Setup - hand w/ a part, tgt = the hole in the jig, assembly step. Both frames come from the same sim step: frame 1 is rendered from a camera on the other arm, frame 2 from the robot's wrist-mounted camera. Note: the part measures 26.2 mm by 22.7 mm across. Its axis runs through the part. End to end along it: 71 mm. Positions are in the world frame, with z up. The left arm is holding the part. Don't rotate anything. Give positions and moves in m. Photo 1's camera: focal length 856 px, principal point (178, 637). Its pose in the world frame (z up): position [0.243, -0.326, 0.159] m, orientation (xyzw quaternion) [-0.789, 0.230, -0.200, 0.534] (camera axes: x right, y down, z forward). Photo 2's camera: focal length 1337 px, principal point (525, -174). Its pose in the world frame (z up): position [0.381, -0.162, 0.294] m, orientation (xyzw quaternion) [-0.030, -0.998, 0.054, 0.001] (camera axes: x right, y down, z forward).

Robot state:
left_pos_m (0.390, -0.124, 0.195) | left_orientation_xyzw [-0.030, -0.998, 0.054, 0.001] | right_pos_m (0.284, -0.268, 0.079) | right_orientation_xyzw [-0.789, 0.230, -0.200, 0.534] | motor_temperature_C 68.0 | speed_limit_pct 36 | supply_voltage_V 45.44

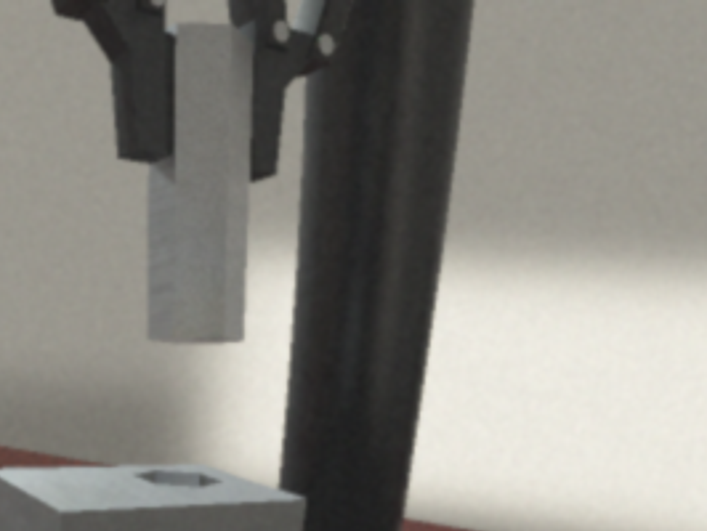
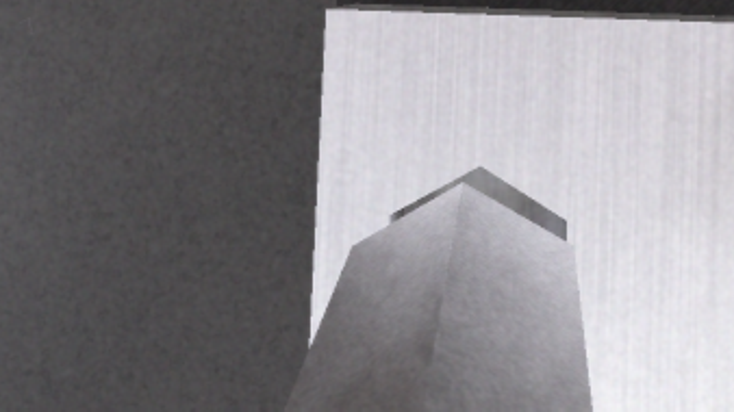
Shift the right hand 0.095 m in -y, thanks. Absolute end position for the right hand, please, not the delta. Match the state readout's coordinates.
(0.284, -0.363, 0.079)
